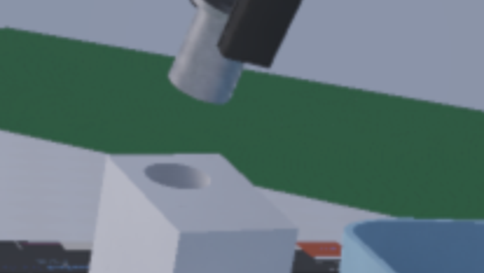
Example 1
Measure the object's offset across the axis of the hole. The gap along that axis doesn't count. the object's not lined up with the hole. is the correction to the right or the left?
to the left
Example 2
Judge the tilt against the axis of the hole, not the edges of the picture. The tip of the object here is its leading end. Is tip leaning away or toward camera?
away
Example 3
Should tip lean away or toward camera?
toward
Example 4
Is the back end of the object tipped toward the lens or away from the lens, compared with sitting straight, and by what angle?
Toward the lens, 4°
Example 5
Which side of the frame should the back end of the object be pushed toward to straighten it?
Left
